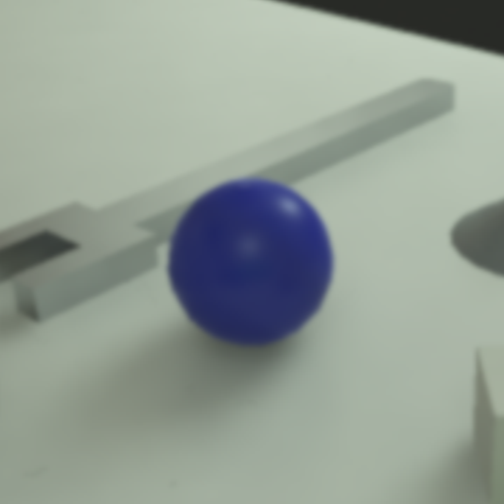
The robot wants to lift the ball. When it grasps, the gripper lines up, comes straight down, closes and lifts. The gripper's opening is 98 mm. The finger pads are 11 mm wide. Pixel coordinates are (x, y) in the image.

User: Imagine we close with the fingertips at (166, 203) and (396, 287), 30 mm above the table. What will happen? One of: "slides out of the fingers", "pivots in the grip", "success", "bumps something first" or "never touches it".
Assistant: success
